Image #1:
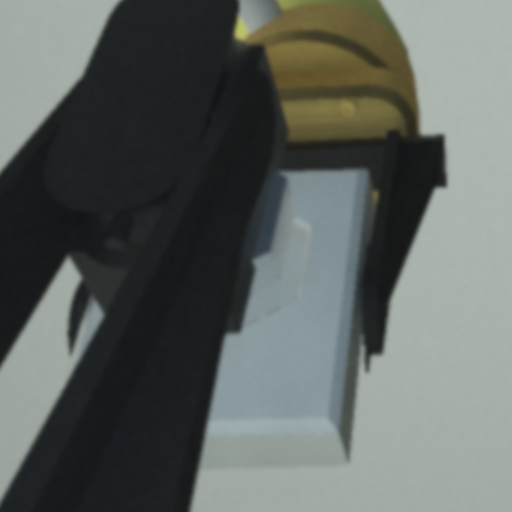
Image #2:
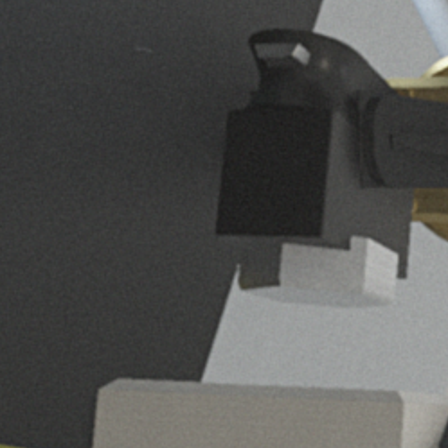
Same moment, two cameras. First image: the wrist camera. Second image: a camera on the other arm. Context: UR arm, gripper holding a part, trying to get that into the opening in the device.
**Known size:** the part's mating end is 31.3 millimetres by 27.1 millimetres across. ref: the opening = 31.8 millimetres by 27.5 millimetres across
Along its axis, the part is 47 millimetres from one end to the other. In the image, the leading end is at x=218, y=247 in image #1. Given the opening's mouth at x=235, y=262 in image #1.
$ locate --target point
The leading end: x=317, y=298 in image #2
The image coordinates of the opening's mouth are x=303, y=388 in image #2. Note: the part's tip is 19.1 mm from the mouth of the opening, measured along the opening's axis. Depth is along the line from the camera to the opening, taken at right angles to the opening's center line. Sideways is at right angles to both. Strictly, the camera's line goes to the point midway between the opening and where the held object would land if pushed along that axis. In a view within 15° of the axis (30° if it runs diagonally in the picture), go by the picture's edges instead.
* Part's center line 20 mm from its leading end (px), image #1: x=192, y=184
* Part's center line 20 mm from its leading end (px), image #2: x=326, y=205
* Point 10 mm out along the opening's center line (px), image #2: x=307, y=338
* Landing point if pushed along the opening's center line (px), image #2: x=310, y=389
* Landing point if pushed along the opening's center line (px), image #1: x=239, y=301
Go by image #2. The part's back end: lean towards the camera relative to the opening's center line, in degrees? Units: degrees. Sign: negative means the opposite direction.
-1
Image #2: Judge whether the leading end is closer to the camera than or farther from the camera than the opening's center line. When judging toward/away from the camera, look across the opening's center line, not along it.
Farther
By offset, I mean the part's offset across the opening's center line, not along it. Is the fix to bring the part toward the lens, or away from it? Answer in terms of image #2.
Toward the lens, 9 mm.
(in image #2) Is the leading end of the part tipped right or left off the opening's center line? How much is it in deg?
1° left
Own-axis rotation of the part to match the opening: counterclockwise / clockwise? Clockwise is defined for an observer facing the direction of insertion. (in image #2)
Counterclockwise
